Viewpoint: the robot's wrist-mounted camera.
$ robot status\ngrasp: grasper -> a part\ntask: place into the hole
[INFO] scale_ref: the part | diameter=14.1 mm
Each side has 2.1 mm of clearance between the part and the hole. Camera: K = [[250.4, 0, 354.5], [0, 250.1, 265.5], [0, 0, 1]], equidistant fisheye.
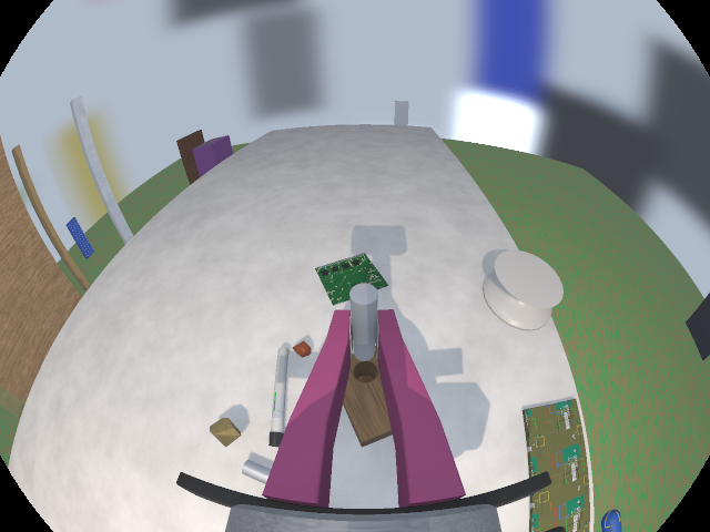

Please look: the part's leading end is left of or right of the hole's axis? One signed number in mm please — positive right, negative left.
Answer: -1
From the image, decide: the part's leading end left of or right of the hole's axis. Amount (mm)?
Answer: Left, 1 mm
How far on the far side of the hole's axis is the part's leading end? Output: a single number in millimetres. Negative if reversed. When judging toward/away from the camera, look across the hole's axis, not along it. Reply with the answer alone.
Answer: 3
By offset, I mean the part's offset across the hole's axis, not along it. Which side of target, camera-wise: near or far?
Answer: Far.
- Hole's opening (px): x=365, y=370
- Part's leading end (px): x=364, y=352
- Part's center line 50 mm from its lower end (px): x=364, y=307
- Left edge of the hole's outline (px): x=353, y=370
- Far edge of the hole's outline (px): x=365, y=360
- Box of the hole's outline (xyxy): [353, 360, 377, 381]
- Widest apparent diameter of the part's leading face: 21 px
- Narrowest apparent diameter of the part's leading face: 18 px
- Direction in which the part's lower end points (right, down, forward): [0.03, 0.74, 0.68]
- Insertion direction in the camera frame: [0.03, 0.74, 0.67]
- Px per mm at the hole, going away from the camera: 1.2
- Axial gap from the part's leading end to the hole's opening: 26 mm
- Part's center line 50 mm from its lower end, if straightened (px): x=363, y=307
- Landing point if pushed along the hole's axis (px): x=364, y=367
